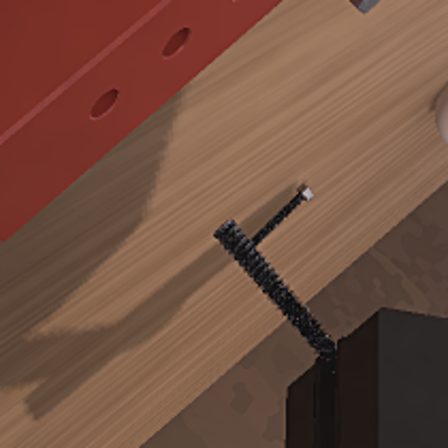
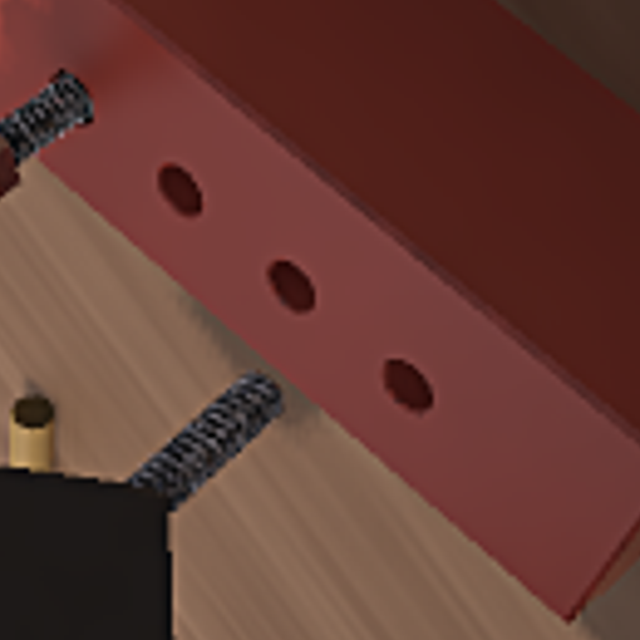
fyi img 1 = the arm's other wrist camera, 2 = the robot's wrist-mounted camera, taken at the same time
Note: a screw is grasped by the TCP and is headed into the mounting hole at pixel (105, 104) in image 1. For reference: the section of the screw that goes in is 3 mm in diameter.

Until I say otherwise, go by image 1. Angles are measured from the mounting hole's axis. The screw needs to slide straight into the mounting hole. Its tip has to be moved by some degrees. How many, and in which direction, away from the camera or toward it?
3.2 degrees, away from the camera.
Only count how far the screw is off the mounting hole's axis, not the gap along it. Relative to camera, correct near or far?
Near
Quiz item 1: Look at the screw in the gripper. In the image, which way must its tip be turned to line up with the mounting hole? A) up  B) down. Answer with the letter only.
B
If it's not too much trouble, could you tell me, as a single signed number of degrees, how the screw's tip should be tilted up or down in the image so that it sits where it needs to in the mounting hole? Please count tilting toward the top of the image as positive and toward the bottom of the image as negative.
-4.7°
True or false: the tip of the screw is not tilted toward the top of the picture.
False
